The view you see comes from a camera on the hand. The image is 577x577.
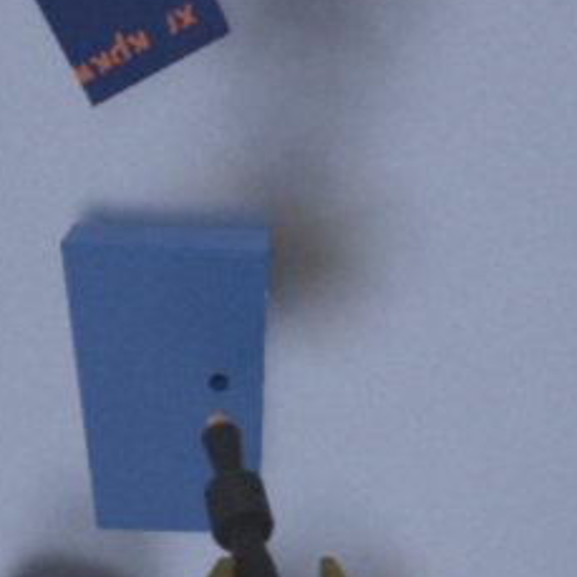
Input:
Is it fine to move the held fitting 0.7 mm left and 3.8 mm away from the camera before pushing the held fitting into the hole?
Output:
Not yet. That move goes the wrong way. Tilt the held fitting's rear end 13 deg left and 6 deg toward the camera, pivoting on its tip. Move the held fitting 0.7 mm left and 3.8 mm toward the camera. Then slide it straight in.
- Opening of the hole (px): [218, 383]
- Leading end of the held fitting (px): [217, 420]
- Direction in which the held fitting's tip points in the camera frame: [-0.21, -0.67, 0.71]
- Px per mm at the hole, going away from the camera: 4.2
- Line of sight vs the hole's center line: 28 deg
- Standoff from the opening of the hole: 8.9 mm
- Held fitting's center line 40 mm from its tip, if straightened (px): [200, 543]
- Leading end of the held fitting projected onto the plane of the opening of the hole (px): [219, 399]
